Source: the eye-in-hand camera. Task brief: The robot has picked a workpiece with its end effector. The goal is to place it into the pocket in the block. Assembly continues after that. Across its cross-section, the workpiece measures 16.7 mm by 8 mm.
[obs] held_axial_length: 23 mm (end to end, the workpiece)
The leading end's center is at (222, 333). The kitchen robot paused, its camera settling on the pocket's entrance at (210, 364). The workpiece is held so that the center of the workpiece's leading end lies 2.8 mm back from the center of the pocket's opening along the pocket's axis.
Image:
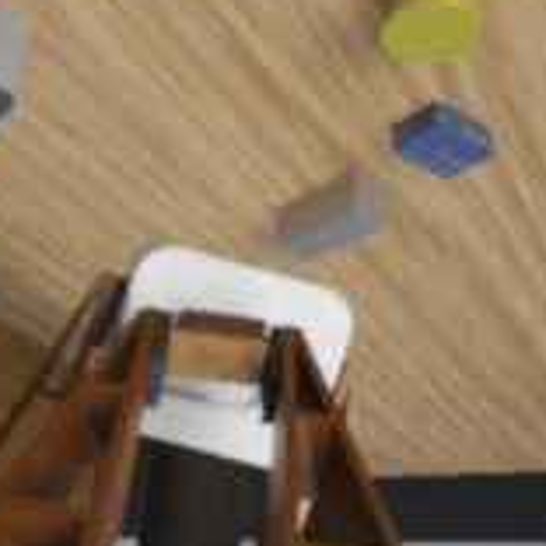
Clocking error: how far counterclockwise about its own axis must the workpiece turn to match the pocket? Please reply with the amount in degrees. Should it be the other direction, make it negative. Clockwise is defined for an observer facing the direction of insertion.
-10
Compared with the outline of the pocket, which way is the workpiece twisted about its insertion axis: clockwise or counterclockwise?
It's twisted counterclockwise.
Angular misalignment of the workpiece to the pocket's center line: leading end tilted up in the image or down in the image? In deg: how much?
1° down
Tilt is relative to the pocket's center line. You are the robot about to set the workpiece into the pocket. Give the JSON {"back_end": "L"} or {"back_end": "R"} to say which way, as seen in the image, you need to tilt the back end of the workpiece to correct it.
{"back_end": "R"}
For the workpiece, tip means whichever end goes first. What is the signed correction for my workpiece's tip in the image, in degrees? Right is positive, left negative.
-12°
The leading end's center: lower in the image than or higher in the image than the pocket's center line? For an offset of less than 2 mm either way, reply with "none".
Higher
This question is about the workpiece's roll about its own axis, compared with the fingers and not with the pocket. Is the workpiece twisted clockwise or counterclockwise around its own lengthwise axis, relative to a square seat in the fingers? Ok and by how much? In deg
0°
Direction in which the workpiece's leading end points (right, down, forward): [0.16, -0.13, 0.98]
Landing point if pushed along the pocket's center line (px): (219, 330)
